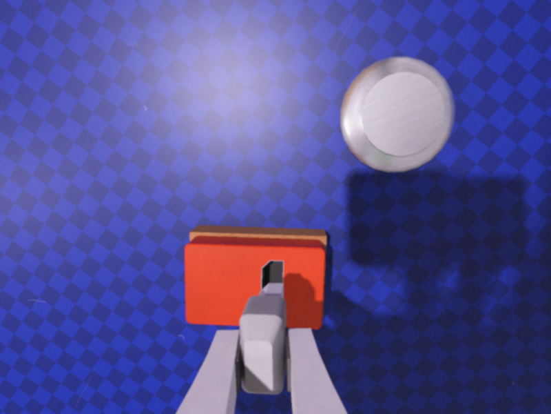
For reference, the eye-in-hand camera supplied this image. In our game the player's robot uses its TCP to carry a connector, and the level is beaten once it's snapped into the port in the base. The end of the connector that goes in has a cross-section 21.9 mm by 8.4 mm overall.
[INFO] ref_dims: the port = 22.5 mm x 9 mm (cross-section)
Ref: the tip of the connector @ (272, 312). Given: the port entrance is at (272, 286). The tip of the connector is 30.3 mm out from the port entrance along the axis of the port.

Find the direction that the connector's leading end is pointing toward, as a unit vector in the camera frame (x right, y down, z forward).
[0.10, -0.17, 0.98]
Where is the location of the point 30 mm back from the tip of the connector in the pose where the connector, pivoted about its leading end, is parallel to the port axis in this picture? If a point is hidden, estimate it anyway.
(265, 359)
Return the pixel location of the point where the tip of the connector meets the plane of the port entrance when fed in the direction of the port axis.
(276, 281)
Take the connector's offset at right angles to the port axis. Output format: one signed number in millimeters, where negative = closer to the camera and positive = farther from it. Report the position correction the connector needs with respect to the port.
2.2
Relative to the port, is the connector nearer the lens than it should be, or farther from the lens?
Nearer
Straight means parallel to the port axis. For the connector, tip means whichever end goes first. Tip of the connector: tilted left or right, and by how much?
Right by 3°
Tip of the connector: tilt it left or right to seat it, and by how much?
Left by 3°
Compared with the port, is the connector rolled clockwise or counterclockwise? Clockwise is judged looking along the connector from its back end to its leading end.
counterclockwise
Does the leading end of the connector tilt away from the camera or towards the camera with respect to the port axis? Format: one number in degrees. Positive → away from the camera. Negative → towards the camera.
0
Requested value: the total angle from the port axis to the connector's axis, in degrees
3°
